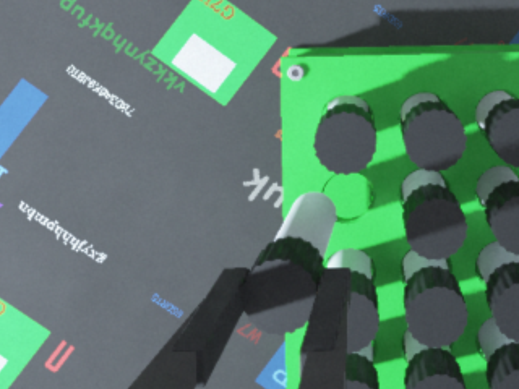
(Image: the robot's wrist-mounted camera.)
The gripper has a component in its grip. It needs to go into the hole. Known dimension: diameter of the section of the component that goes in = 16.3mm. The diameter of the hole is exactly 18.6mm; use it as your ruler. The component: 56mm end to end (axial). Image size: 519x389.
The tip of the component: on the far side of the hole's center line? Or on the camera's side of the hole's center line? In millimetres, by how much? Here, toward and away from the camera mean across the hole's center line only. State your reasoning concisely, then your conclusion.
Tip at (314, 213), hole at (348, 197)
Gap along the axis ≈ 7.2 mm
Pushed straight in, it lands at (316, 205)
Its miss has a component of 10.8 px away from the camera
Scale that way ≈ 2.67 px/mm
Offset = 10.8 / 2.67 = 4.0 mm
Final answer: far side, 4.0 mm

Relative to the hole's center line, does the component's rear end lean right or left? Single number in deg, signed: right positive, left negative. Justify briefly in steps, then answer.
Tip at (314, 213)
50 mm back along its center line: (284, 285)
If it were straight, that would be at (301, 285)
The difference has a component of 16.7 px left
At about 3.69 px/mm, that's 16.7 / 3.69 = 4.5 mm
Its rear end leans asin(4.5 / 50) = 5° that way, so its tip points right
Final answer: -5

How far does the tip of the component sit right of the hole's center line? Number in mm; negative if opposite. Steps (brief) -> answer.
Tip at (314, 213), hole at (348, 197)
Gap along the axis ≈ 7.2 mm
Pushed straight in, it lands at (316, 205)
Its miss has a component of 31.0 px left
Scale that way ≈ 2.7 px/mm
Offset = 31.0 / 2.7 = 11.5 mm
Final answer: -11.5

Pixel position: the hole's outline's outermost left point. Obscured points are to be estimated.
(323, 195)

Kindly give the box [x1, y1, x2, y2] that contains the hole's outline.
[323, 172, 372, 221]

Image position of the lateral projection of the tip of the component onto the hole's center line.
(347, 204)
